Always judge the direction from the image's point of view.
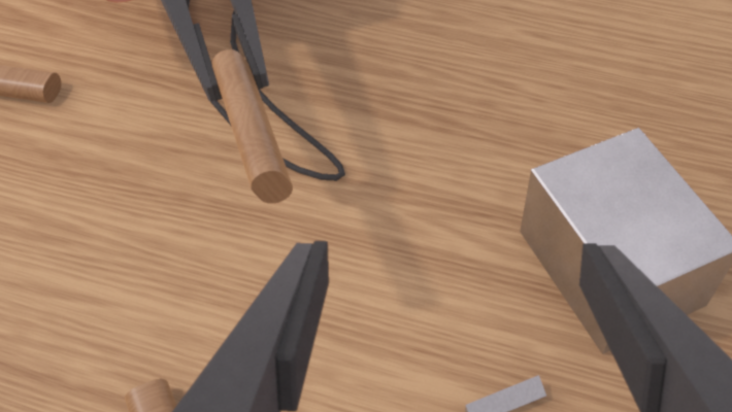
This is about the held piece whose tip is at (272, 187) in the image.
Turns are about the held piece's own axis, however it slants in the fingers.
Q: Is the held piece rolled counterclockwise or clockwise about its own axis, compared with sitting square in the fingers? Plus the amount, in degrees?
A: 19.9 degrees counterclockwise
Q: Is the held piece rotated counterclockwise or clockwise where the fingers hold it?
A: Counterclockwise
